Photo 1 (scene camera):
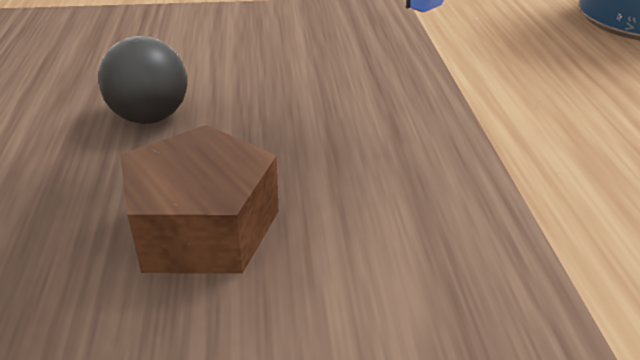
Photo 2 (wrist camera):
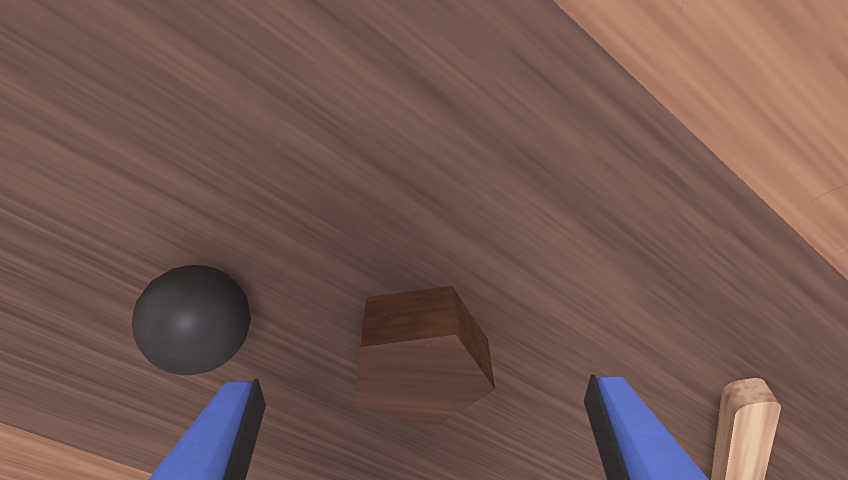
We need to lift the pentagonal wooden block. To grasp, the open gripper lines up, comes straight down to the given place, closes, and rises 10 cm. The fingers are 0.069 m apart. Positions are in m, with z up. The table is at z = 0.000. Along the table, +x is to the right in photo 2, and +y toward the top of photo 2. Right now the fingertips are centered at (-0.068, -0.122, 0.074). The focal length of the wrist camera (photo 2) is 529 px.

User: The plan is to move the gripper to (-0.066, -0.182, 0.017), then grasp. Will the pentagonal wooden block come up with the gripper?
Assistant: Yes.

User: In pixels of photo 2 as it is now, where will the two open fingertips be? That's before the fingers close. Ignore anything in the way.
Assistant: (334, 368) and (522, 366)

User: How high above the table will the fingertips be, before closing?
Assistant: 0.017 m
